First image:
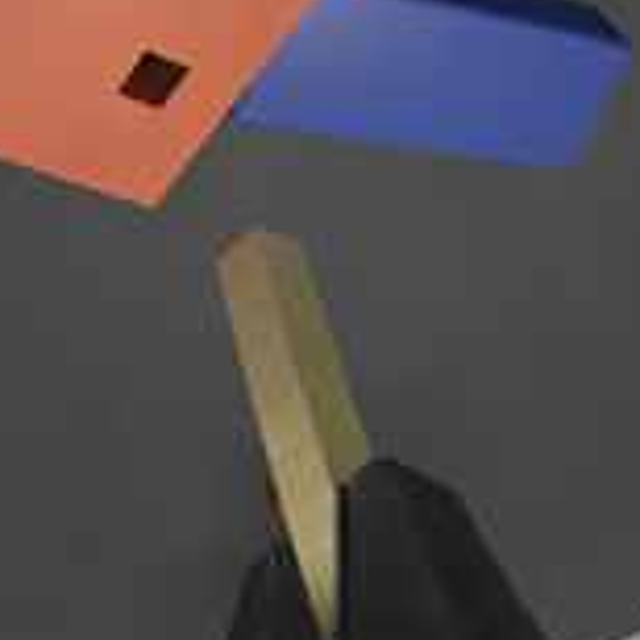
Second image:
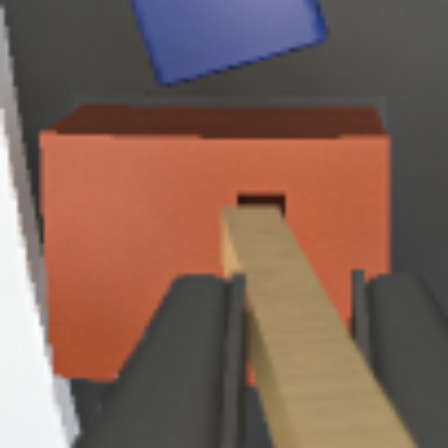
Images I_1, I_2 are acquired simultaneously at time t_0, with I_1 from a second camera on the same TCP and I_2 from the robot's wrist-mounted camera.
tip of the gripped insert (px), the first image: [258, 252]
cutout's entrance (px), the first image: [154, 81]
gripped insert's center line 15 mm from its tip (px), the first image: [291, 364]
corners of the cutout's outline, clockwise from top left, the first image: [146, 51], [191, 70], [161, 110], [117, 92]
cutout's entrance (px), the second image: [260, 216]
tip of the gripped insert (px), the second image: [249, 233]
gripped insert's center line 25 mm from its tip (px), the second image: [274, 295]
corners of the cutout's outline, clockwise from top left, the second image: [236, 194], [284, 194], [284, 239], [237, 239]
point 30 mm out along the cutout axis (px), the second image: [251, 274]
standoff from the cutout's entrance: 30.2 mm
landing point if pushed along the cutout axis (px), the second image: [258, 182]
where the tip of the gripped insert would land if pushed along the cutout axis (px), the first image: [188, 93]
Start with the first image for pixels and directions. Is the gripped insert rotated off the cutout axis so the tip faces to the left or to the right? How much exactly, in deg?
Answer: right, 7 deg
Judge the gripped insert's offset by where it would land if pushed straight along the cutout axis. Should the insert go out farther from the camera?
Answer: No
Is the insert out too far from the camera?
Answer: Yes
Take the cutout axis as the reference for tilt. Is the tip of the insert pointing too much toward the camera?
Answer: Yes
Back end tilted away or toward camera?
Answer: away
